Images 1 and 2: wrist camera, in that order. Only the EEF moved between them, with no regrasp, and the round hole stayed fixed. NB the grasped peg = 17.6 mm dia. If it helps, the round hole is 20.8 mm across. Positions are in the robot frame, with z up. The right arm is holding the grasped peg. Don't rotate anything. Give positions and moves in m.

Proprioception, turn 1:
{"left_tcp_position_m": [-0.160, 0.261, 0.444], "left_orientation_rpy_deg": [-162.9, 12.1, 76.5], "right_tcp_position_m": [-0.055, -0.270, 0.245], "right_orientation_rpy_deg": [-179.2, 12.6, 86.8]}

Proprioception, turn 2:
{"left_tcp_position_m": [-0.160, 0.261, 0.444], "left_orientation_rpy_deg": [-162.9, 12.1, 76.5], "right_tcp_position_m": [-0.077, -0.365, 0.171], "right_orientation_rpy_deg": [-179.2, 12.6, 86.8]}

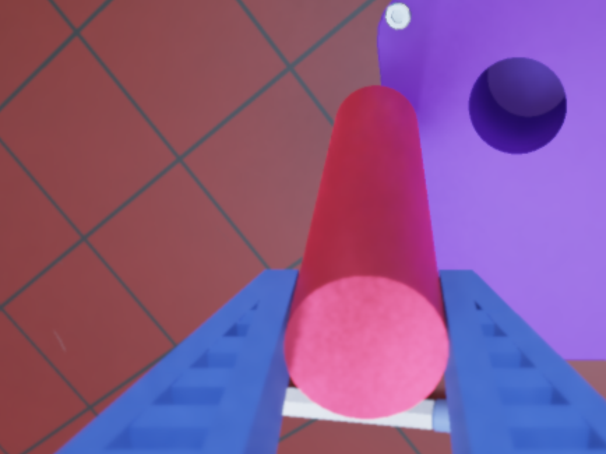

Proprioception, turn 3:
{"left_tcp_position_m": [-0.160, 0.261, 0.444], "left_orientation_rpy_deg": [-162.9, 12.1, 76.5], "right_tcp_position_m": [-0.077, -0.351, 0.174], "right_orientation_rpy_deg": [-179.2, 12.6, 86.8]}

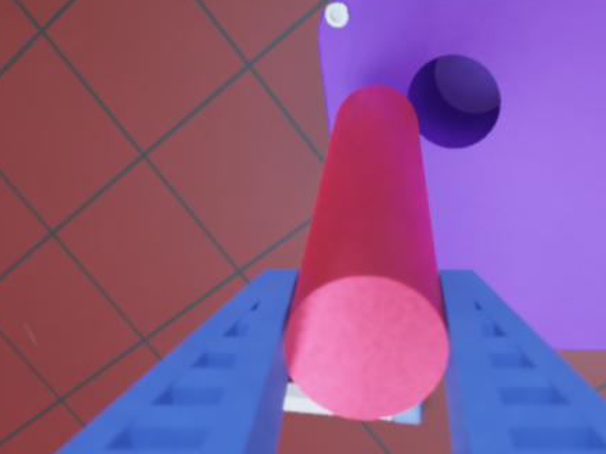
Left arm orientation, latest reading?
[-162.9, 12.1, 76.5]
